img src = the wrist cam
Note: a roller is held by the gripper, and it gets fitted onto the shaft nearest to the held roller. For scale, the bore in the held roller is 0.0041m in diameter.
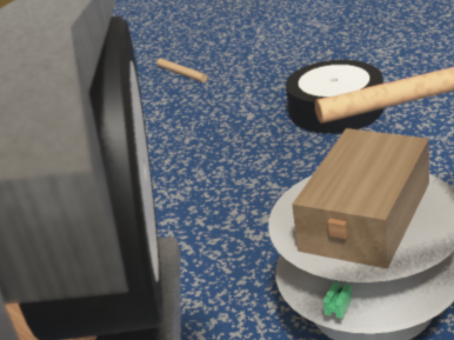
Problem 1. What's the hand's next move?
Tilt the roller's back end 7 degrees down in the image and 3 degrees toward the camera, pivoting on its leading end. Move the roller 2.7 mm up in the image and 1.9 mm toward the camera. Then slide it straight on.

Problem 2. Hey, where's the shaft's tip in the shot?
(318, 111)

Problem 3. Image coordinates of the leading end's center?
(145, 171)

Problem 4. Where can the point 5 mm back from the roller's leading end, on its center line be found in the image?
(112, 175)

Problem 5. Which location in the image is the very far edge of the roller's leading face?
(150, 169)

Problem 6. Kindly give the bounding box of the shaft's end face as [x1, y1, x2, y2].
[315, 99, 323, 123]

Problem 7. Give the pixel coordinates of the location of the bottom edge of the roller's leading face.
(163, 322)

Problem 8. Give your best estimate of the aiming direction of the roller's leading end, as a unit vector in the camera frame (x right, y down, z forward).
[0.98, -0.11, 0.14]

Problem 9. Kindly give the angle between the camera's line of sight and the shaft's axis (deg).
75 degrees

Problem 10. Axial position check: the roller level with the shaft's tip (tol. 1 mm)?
No

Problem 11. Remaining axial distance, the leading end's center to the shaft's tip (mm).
28.5 mm

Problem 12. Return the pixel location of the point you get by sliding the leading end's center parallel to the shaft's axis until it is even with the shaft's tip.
(319, 128)
